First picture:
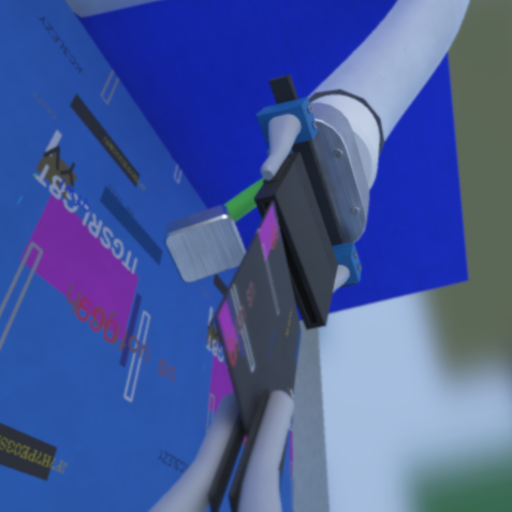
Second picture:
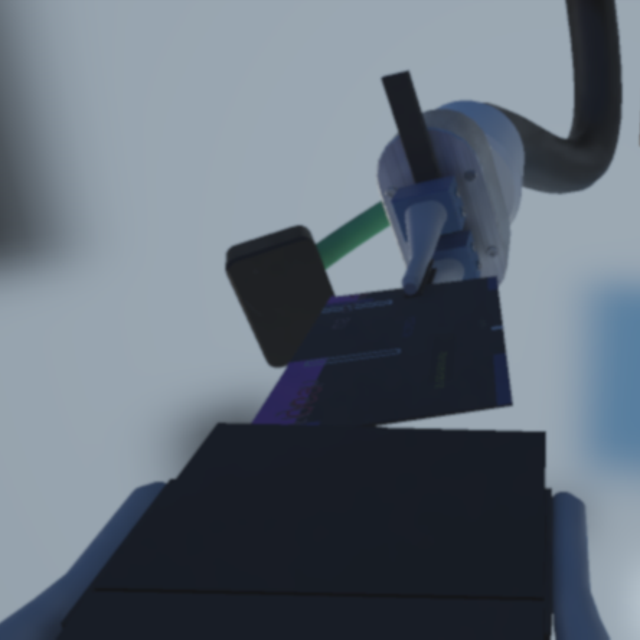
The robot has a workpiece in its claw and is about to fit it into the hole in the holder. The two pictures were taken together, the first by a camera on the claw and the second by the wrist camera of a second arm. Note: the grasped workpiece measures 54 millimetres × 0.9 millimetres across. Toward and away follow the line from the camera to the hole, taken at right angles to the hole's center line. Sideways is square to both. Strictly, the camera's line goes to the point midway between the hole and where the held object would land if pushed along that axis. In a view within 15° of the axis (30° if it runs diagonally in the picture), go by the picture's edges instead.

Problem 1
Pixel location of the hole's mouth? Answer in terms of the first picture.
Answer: (292, 267)
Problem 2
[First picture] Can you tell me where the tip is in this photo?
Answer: (287, 269)
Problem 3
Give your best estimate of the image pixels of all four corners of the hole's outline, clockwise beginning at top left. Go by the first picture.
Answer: (262, 203), (271, 201), (317, 322), (310, 324)
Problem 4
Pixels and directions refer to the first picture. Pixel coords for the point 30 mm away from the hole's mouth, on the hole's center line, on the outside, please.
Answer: (275, 314)
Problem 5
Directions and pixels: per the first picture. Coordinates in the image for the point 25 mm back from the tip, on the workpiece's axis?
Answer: (279, 298)
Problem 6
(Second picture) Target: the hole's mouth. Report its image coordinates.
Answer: (385, 443)
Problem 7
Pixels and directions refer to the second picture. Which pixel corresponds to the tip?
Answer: (378, 424)
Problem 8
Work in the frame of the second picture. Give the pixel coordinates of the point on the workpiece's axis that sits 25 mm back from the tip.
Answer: (393, 369)
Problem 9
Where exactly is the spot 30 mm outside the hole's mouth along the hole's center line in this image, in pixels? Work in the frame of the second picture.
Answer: (416, 357)
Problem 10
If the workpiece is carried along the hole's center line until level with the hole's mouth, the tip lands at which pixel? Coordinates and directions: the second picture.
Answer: (371, 443)
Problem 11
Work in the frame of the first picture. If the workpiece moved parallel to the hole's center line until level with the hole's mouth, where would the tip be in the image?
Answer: (290, 261)
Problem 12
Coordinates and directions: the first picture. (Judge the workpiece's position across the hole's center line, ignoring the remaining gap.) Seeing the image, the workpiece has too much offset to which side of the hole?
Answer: The left
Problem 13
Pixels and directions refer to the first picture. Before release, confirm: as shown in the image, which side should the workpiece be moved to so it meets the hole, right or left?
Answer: Right
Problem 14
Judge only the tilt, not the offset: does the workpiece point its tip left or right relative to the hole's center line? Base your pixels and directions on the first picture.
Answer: Left
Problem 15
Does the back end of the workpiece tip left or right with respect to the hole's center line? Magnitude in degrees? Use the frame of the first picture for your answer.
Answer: 3° right
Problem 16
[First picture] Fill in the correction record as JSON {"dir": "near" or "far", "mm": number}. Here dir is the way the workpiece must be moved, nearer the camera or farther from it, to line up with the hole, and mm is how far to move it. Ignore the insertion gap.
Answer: {"dir": "far", "mm": 2.1}
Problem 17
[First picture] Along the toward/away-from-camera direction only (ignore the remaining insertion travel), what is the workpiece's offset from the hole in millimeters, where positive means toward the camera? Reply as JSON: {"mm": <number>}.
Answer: {"mm": 2.1}
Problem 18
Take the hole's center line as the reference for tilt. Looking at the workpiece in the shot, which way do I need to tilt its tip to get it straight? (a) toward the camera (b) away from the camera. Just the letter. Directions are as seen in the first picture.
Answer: a
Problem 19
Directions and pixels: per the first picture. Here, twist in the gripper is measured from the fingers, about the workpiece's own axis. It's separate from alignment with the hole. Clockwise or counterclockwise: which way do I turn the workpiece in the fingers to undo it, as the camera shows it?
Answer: clockwise
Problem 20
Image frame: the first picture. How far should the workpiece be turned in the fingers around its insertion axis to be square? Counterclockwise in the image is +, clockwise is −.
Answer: -8°
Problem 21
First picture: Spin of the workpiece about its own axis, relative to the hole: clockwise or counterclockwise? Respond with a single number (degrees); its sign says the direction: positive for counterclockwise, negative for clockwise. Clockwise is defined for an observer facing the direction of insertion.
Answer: -7
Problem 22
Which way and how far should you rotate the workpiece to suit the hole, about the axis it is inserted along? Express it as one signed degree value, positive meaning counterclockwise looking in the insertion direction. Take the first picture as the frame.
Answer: +7°
